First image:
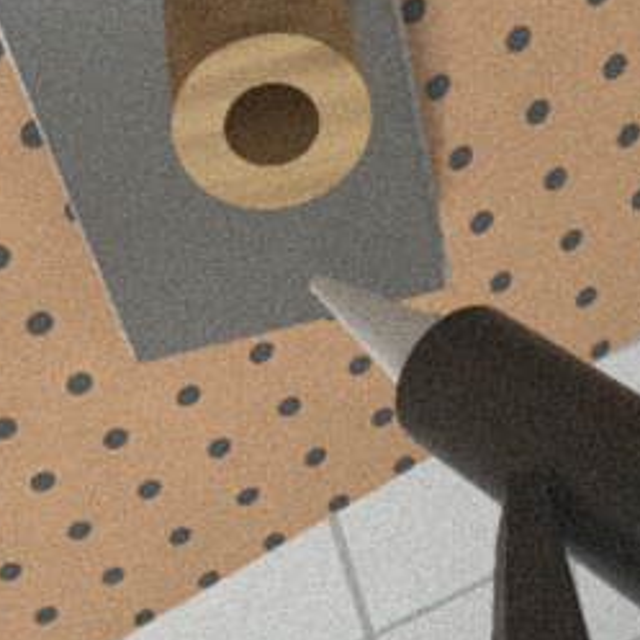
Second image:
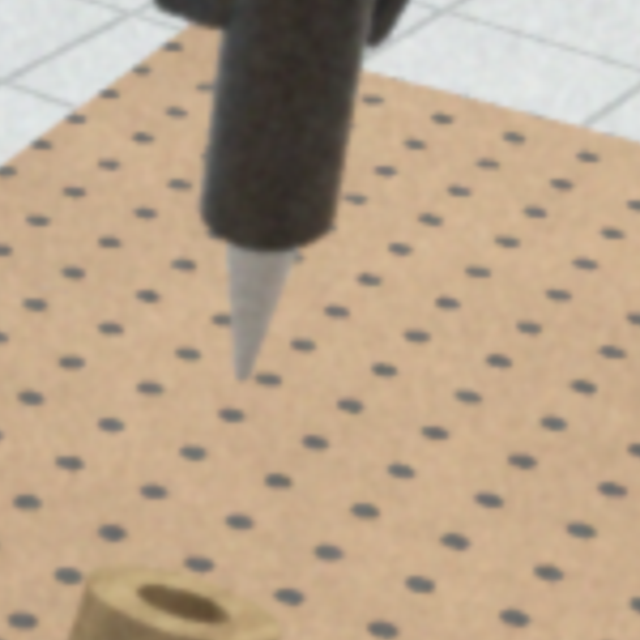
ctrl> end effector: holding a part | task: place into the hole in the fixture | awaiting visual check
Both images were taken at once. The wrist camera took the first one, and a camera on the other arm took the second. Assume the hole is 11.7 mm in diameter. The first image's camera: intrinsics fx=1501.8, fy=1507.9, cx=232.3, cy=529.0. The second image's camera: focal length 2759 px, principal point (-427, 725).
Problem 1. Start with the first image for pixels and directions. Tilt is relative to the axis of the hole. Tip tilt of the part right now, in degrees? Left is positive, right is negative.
+29.0°

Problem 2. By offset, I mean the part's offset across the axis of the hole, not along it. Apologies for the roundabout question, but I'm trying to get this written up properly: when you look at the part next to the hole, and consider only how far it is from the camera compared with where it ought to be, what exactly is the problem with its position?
It's too far from the camera

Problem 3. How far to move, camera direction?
1 mm toward the camera.

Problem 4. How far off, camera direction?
1 mm too far from the camera.

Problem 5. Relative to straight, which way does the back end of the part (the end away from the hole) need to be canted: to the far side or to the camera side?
Far side

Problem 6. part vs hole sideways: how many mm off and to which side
2 mm, right

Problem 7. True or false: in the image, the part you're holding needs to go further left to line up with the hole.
True

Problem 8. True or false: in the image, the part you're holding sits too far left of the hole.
False
